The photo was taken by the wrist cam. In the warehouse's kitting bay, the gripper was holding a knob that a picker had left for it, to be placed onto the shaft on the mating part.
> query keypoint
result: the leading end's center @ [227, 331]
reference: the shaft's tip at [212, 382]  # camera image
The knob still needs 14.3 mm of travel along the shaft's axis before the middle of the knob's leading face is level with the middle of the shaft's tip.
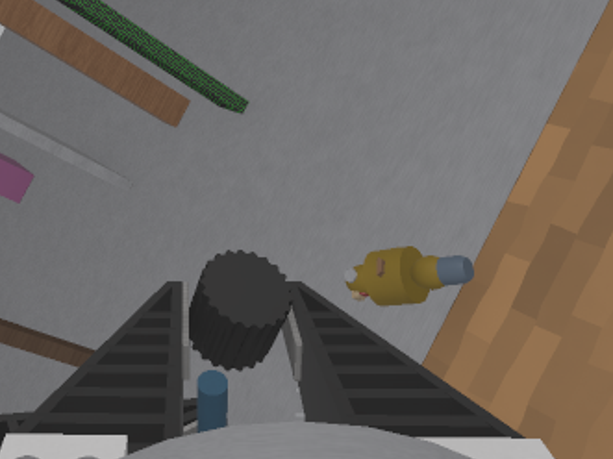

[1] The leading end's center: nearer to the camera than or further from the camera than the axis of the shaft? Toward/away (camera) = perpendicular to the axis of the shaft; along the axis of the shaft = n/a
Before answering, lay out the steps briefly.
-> Leading end at [227, 331], shaft at [212, 382]
Gap along the axis ≈ 14.3 mm
Pushed straight on, it lands at [226, 372]
Its miss has a component of 10.8 px further from the camera
Scale that way ≈ 3.33 px/mm
Offset = 10.8 / 3.33 = 3.2 mm
Answer: Further
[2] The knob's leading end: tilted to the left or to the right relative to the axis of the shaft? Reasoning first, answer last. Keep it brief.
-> Leading end at [227, 331]
10 mm back along its center line: [238, 306]
If it were straight, that would be at [228, 300]
The difference has a component of 9.9 px to the right
At about 4.45 px/mm, that's 9.9 / 4.45 = 2.2 mm
Its tail end leans asin(2.2 / 10) = 13° that way, so its leading end points to the left
Answer: Left
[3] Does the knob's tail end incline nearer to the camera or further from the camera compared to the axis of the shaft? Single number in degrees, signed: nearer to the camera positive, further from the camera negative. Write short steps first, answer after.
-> Leading end at [227, 331]
10 mm back along its center line: [238, 306]
If it were straight, that would be at [228, 300]
The difference has a component of 4.9 px nearer to the camera
At about 3.18 px/mm, that's 4.9 / 3.18 = 1.5 mm
Its tail end leans asin(1.5 / 10) = 9° that way, so its leading end points further from the camera
Answer: 9
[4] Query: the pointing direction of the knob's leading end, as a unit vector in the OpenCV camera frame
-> [-0.17, 0.74, 0.66]
